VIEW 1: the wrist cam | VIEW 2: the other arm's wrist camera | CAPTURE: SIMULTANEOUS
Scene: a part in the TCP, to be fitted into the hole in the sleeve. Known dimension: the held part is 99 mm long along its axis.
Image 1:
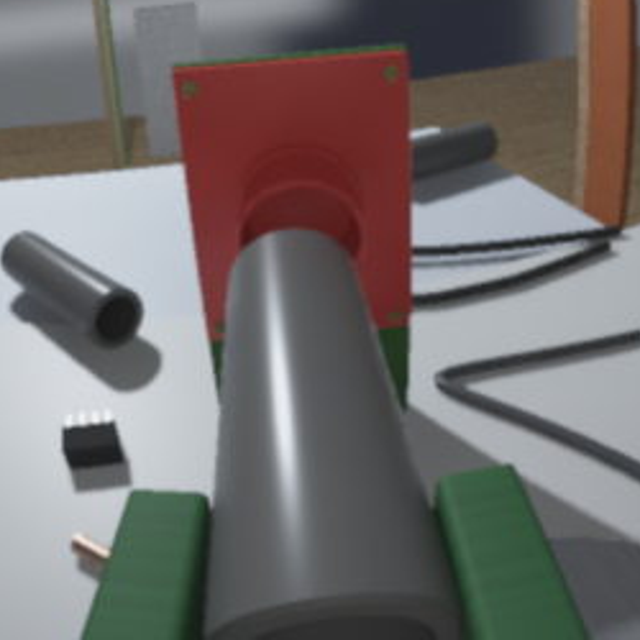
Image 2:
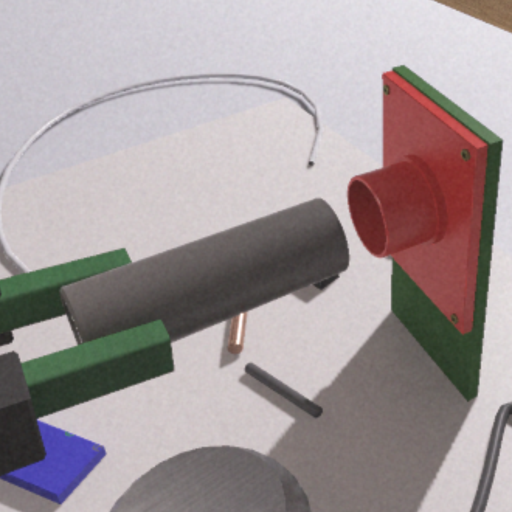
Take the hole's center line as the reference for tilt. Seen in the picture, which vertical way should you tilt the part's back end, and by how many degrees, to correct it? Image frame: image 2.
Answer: Up, 2°
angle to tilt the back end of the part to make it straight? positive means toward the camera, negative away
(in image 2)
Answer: -2°
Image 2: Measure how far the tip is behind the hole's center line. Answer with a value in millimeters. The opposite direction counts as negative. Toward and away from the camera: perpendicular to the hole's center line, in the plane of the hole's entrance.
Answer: 4.9
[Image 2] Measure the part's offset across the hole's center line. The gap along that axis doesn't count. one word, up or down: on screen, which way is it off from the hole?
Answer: down
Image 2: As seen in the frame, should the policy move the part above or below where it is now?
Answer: Above
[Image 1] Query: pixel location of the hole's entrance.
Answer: (300, 241)
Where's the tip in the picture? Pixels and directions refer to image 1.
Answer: (293, 285)
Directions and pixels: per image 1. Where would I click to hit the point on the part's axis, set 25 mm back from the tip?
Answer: (300, 342)
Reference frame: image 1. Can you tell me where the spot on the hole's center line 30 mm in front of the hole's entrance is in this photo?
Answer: (303, 299)
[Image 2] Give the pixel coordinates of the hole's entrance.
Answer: (366, 217)
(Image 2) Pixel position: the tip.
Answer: (329, 235)
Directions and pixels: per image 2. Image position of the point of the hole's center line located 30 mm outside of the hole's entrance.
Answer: (300, 240)
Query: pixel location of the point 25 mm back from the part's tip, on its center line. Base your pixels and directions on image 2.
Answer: (273, 256)
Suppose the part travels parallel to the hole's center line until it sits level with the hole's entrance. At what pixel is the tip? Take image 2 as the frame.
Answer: (363, 223)
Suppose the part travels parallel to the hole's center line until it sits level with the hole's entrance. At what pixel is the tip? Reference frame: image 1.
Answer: (292, 256)
